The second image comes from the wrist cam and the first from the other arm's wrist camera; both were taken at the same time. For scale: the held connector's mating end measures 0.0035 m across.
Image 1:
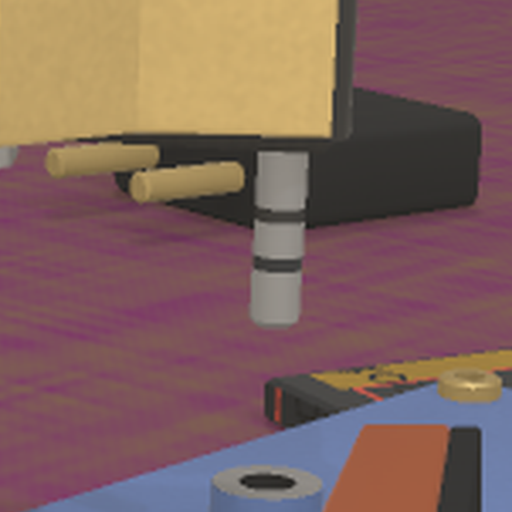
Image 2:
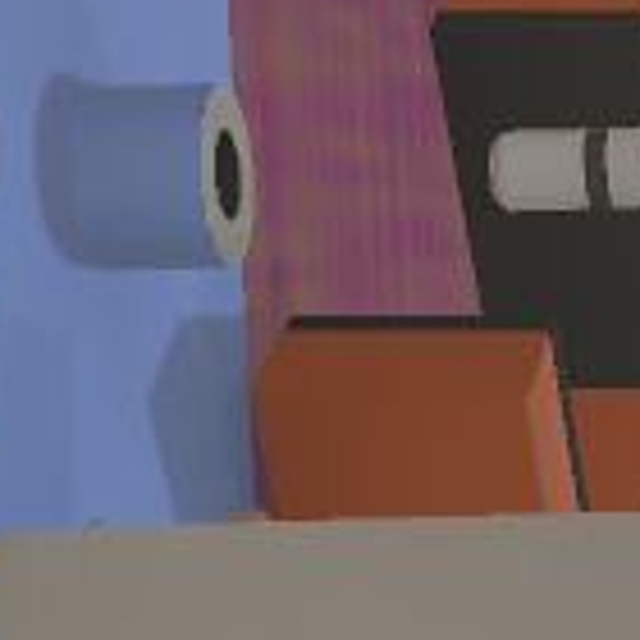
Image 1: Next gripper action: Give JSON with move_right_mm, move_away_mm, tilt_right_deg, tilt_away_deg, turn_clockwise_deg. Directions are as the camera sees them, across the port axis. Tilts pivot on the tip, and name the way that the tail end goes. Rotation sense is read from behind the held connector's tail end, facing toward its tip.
{"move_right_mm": 0.1, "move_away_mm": 0.2, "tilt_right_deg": 0, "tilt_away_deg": 0, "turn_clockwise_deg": 0}
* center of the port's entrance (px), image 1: (267, 482)
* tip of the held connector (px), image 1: (273, 324)
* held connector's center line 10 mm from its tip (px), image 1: (281, 187)
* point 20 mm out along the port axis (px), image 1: (280, 212)
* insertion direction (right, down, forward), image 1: [-0.07, 0.97, 0.23]
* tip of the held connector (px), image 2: (495, 172)
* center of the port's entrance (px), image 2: (227, 175)
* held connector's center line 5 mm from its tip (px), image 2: (608, 168)
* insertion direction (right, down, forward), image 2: [-1.00, 0.03, 0.02]
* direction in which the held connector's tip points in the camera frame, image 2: [-1.00, 0.03, 0.01]
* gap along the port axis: 12 mm
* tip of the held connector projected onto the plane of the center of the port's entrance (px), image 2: (228, 180)
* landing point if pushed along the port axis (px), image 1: (266, 483)
